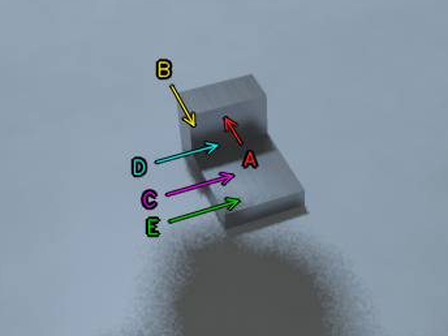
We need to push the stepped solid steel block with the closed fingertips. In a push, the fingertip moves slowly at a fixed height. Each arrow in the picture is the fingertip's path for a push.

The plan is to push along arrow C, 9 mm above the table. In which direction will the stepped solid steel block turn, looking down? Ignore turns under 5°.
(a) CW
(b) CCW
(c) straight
b
